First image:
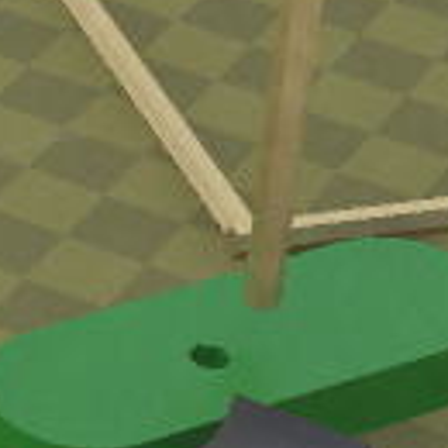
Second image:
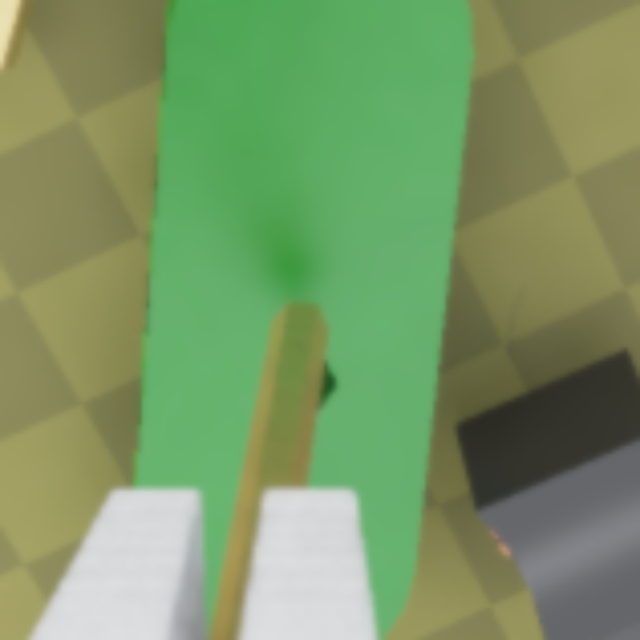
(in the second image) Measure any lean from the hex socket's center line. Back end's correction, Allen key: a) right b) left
a
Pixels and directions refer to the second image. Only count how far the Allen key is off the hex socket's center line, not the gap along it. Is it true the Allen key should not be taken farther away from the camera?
No
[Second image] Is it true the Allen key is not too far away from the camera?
Yes
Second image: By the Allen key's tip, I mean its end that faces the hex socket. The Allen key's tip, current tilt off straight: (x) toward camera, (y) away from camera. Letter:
y
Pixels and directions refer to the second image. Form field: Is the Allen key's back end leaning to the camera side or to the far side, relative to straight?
The back end leans 2.3° to the camera side.
